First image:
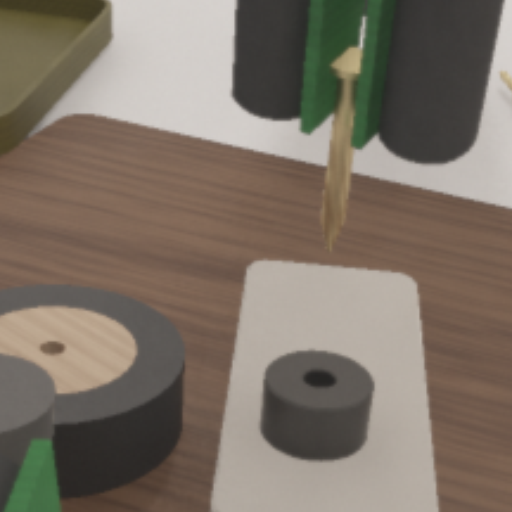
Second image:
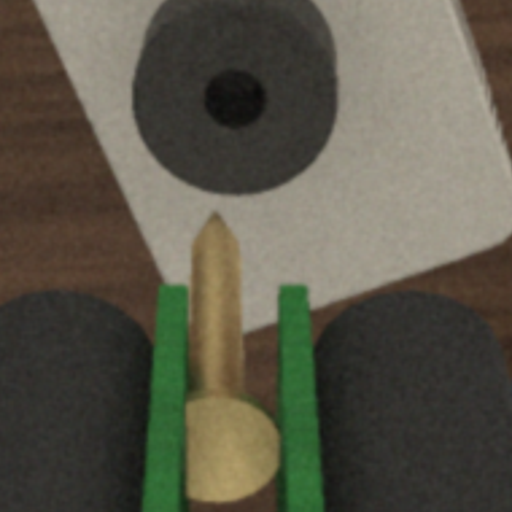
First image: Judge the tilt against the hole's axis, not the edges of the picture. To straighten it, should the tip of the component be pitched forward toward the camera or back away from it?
The tip should be pitched forward toward the camera.
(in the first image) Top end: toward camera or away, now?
toward
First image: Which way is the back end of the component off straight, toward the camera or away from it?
Toward the camera, by 6°.
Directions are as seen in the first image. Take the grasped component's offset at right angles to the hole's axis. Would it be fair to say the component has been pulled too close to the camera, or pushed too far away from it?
pulled
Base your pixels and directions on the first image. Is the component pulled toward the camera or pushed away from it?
pulled
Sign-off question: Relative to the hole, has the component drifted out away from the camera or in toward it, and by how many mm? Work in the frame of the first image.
In toward the camera, 0.7 mm
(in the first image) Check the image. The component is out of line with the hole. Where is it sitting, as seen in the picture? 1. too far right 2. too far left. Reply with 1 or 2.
2
